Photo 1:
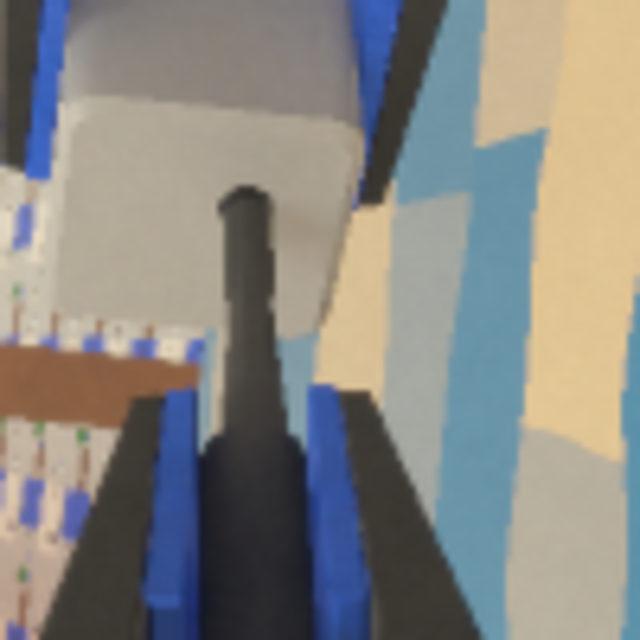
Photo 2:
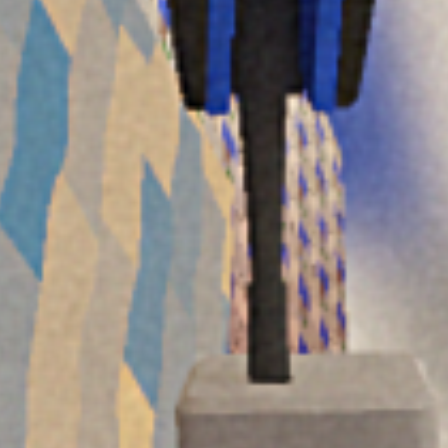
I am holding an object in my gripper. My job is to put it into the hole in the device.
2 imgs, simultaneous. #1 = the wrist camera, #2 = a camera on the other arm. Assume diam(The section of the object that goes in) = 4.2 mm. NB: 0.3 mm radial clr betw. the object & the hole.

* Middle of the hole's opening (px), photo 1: (246, 208)
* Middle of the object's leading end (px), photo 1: (247, 217)
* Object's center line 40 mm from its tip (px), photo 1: (256, 587)
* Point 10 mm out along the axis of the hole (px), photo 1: (248, 286)
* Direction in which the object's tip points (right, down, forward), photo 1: [-0.02, -0.59, 0.81]
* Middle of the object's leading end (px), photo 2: (268, 376)
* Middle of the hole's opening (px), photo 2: (270, 379)
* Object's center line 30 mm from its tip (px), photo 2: (262, 76)
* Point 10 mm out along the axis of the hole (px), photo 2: (268, 281)
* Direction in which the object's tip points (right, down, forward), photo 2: [0.02, 0.99, 0.14]
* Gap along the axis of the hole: 0.1 mm
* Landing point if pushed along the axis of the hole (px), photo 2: (269, 378)
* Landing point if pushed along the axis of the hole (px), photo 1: (247, 216)
